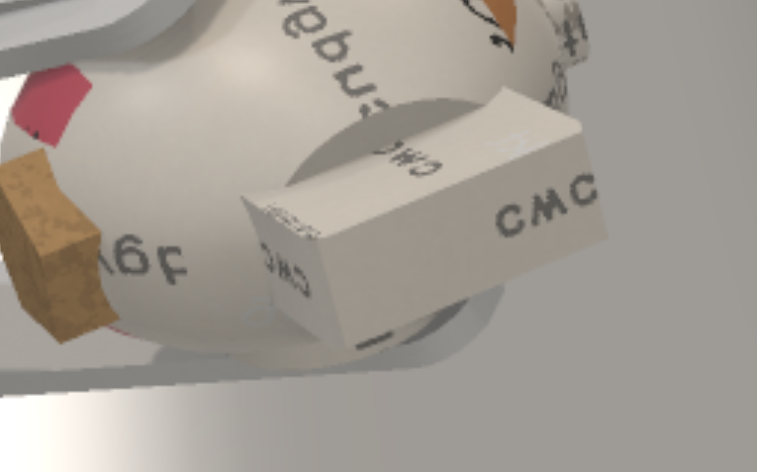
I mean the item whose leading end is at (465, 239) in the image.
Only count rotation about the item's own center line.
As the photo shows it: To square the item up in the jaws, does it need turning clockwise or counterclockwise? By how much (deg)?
25° counterclockwise
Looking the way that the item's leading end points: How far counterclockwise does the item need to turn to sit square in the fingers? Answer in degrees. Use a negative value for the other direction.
-25
